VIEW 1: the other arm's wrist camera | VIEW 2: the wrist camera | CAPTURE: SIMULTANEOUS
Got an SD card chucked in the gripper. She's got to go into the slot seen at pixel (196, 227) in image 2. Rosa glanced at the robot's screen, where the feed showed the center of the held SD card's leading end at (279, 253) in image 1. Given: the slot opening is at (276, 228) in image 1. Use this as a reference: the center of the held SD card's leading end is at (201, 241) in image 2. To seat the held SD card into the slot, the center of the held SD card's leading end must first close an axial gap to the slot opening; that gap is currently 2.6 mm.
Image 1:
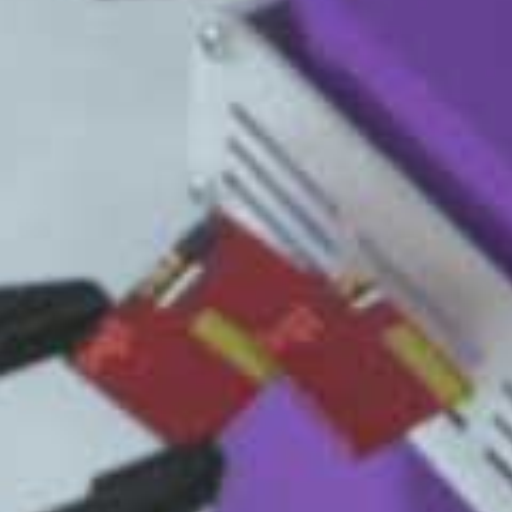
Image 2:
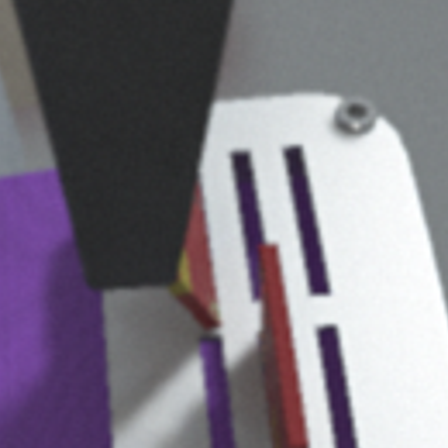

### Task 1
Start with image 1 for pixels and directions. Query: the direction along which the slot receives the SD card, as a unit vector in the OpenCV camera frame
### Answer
[0.83, -0.39, 0.39]
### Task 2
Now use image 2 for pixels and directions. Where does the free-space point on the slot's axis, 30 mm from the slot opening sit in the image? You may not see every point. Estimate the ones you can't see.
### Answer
(177, 67)
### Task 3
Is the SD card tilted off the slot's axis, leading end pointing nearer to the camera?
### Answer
No
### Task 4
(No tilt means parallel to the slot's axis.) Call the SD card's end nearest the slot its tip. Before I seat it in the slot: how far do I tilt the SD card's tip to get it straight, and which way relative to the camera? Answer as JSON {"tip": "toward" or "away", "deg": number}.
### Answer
{"tip": "toward", "deg": 11}
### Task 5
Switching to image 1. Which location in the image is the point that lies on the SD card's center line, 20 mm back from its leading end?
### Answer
(182, 350)
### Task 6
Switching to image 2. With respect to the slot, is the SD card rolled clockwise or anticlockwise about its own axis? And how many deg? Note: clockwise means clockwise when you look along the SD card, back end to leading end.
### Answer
0°
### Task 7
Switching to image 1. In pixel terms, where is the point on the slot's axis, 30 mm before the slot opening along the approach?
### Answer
(100, 317)
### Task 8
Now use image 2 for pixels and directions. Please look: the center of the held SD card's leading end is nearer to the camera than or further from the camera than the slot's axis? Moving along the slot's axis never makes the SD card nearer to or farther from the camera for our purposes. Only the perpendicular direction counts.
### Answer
Nearer
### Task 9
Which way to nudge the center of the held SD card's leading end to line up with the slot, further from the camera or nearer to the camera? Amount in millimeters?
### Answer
4.2 mm further
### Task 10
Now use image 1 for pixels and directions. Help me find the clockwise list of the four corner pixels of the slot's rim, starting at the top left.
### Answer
(225, 166), (330, 278), (328, 291), (224, 180)
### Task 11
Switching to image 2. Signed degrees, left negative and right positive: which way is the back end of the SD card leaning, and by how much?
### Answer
-14°
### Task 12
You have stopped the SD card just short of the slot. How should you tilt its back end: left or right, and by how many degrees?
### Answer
Right, 14°
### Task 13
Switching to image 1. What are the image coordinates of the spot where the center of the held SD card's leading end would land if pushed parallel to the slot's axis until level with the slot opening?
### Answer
(294, 245)
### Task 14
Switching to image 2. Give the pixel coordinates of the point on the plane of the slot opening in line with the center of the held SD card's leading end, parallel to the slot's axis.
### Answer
(202, 253)
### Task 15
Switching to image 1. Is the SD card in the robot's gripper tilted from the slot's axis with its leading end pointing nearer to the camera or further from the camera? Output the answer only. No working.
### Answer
Nearer
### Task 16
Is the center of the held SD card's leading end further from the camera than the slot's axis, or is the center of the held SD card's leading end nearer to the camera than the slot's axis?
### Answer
Nearer
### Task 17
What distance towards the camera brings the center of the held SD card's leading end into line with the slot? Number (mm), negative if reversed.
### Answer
-2.5
